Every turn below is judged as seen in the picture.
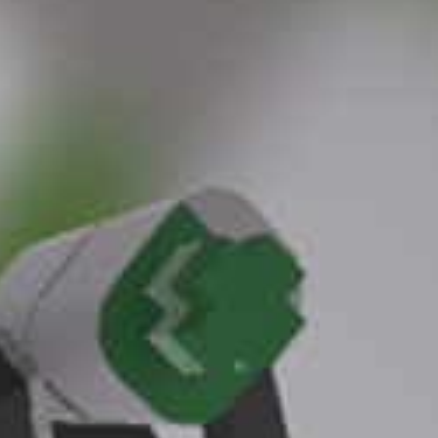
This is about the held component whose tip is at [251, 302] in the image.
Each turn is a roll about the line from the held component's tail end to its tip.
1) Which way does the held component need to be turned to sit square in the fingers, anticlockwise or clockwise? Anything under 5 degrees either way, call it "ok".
clockwise
